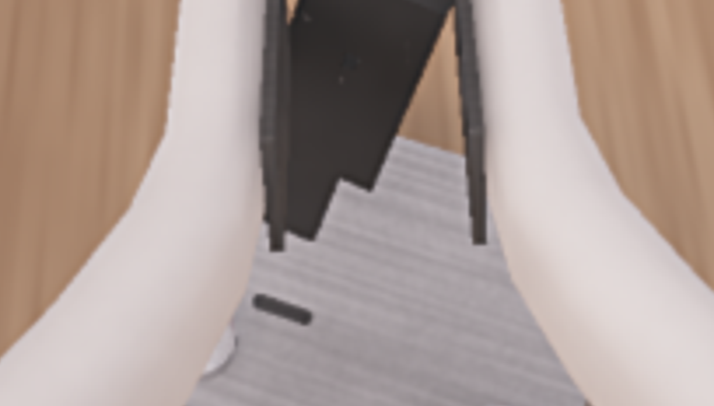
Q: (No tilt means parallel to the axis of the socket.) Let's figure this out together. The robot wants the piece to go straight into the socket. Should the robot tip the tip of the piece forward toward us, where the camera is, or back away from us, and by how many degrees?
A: Forward toward us, 4 degrees.

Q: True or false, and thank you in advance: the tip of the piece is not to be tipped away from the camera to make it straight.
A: True

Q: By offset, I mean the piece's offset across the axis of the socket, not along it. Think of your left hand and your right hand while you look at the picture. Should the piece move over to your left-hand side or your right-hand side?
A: It should move over to the left-hand side.

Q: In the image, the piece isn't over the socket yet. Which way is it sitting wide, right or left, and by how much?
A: Right, 1.6 mm

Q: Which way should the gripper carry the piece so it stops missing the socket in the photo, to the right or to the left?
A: It should carry it to the left.

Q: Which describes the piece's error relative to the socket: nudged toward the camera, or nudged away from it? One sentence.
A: It's nudged away from the camera.

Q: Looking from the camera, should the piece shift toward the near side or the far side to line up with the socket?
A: Near side

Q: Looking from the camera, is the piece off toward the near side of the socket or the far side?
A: Far side

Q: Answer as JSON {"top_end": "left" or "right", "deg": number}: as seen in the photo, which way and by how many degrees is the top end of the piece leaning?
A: {"top_end": "right", "deg": 14}

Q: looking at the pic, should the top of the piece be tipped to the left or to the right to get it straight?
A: left

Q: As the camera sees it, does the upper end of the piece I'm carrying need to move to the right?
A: No
